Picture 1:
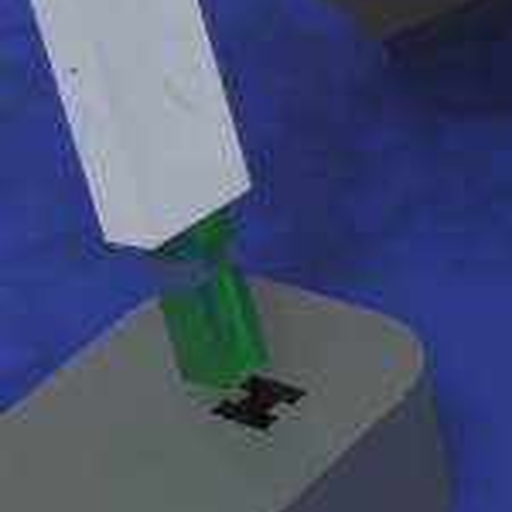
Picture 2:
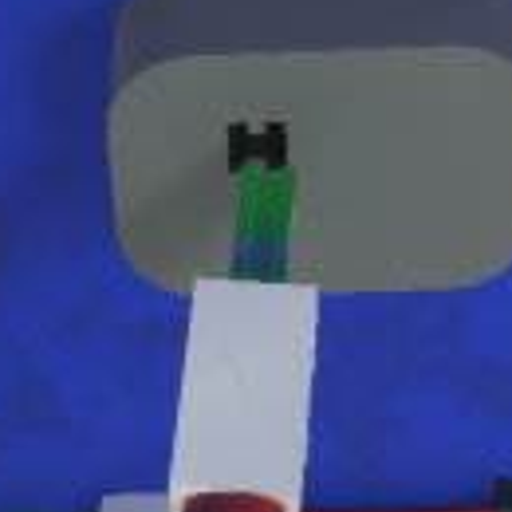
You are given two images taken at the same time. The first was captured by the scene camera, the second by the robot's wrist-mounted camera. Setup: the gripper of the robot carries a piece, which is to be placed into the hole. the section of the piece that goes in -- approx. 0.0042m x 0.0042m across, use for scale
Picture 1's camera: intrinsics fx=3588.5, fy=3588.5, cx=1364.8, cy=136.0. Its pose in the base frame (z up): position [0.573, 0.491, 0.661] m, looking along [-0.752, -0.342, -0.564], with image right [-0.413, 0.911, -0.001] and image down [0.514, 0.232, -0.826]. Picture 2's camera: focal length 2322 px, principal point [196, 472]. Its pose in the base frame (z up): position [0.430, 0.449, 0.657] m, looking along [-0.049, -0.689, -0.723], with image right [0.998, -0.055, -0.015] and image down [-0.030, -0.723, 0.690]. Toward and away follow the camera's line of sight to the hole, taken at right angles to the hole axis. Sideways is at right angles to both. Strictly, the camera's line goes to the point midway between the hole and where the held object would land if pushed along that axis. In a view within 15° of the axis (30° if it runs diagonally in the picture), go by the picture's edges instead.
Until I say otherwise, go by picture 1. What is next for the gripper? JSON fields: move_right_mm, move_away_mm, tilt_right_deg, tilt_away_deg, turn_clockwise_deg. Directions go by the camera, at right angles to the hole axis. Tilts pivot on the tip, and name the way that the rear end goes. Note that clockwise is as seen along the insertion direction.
{"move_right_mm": 1.6, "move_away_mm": -0.4, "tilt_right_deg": 3, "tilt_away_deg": -11, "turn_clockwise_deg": -3}
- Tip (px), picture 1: [226, 372]
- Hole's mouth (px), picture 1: [258, 402]
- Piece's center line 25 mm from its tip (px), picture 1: [127, 41]
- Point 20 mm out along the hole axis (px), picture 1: [205, 164]
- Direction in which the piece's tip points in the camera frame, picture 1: [0.13, 0.90, 0.42]
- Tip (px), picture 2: [269, 182]
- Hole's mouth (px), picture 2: [256, 147]
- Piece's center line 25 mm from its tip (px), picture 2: [242, 435]
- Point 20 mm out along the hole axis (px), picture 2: [258, 308]
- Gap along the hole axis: 3 mm
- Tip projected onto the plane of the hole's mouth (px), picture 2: [268, 161]
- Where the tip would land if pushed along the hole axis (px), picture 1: [234, 404]
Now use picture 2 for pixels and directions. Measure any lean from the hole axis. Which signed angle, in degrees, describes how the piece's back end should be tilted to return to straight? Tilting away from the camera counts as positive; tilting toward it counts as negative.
-11°
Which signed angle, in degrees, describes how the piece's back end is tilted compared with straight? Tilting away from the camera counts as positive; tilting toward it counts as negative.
+11°
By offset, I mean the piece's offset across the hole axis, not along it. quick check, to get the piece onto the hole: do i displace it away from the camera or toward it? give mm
toward the camera, 1 mm
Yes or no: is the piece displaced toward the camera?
No
